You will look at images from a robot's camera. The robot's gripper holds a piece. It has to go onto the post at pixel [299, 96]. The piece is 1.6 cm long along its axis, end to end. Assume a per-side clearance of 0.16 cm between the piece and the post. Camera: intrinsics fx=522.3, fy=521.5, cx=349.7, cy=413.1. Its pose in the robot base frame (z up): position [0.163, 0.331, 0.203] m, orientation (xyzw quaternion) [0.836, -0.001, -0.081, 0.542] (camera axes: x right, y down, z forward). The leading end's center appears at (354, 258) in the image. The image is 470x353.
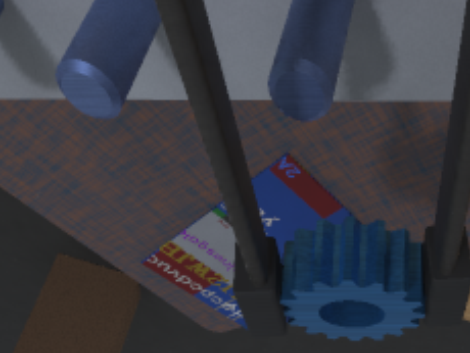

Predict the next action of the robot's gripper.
Swing the piece's tail end 7.1° left and 9.6° to the near side, pivoting on its leading end. Move the piece 19.9 mm left and 32.0 mm to the near side. Then guide it straight on.
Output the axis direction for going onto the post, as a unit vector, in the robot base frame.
[0.00, 0.00, -1.00]
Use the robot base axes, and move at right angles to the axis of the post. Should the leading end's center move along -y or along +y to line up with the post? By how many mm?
+y, 36.3 mm
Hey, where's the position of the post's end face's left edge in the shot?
(274, 89)
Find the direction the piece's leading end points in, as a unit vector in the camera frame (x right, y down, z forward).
[0.04, -0.97, 0.22]
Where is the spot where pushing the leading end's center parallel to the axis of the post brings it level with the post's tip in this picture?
(359, 226)
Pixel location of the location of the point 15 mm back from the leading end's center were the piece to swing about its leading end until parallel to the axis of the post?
(346, 305)
